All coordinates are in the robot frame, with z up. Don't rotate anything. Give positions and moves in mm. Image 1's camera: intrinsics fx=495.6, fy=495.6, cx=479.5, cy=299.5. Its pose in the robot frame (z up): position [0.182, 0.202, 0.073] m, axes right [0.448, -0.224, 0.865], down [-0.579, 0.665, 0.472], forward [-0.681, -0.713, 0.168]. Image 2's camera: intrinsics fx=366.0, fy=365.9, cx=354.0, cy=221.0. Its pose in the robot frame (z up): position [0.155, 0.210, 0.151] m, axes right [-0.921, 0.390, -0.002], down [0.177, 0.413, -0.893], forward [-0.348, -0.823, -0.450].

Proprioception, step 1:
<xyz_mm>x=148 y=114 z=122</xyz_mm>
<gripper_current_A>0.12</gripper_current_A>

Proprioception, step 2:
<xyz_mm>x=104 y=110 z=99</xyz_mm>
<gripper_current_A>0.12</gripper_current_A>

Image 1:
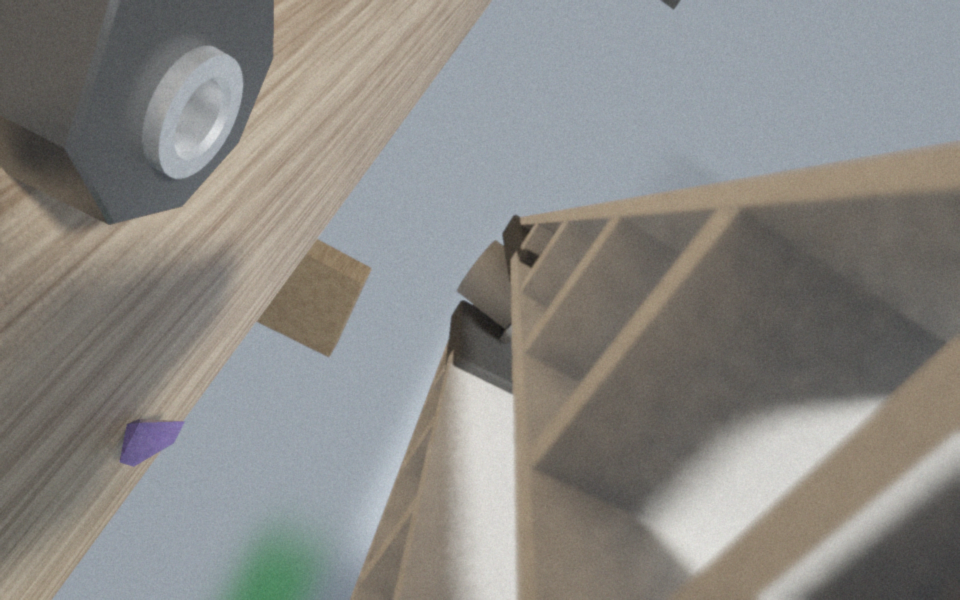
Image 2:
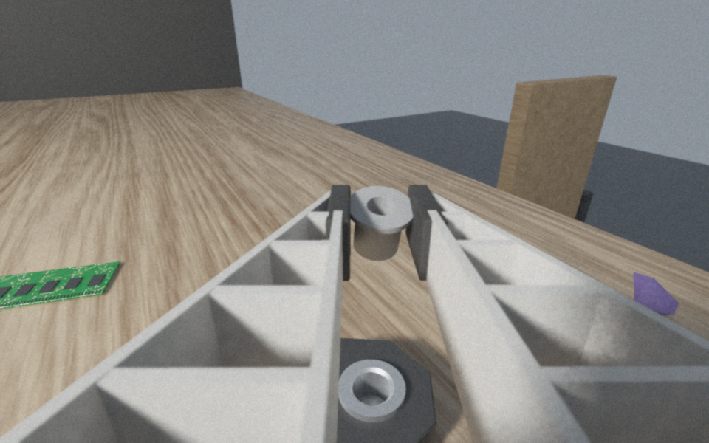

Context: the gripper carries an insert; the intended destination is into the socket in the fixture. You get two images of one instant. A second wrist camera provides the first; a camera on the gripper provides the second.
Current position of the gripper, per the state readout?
x=104 y=110 z=99
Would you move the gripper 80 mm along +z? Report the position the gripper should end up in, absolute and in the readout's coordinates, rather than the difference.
x=104 y=110 z=179
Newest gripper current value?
0.12 A
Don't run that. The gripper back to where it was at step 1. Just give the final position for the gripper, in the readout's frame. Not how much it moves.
x=148 y=114 z=122
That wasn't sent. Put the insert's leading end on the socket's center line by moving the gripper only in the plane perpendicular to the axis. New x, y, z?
x=106 y=113 z=99
